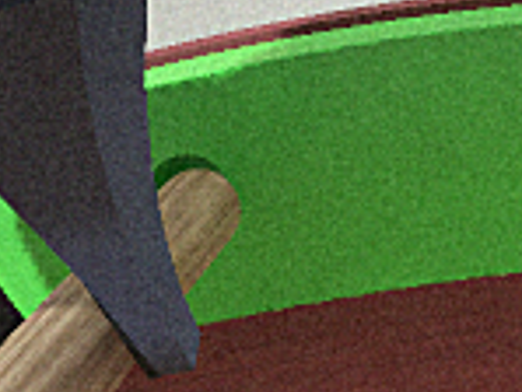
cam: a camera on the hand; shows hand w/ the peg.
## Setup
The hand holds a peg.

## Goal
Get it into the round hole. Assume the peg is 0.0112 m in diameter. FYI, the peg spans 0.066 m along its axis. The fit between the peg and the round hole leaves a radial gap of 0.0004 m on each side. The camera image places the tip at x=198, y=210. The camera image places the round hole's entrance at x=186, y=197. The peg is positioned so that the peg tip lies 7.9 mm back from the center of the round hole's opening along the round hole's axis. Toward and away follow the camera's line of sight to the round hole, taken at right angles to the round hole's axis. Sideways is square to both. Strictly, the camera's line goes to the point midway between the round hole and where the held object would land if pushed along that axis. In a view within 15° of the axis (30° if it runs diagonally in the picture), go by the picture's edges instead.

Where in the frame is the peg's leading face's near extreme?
x=223, y=177
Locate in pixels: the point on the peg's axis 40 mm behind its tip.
x=71, y=353
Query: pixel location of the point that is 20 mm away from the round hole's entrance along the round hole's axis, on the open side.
x=148, y=249
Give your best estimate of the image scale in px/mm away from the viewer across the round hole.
7.1
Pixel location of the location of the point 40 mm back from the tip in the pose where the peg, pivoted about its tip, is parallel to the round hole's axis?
x=112, y=348
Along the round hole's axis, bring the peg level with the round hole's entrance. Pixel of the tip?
x=211, y=192
